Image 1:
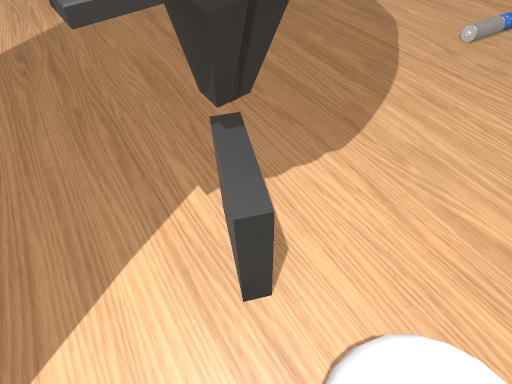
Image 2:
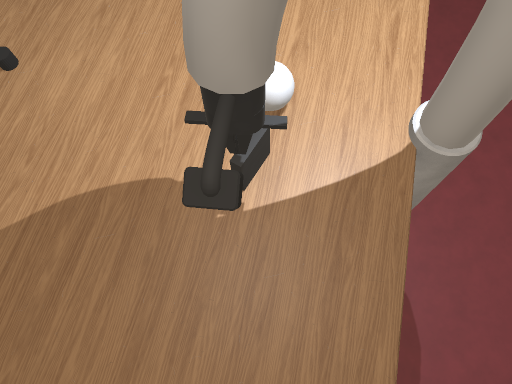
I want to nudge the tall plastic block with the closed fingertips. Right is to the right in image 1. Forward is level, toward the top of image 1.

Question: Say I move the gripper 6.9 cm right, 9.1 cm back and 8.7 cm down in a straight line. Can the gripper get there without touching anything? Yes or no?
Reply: No
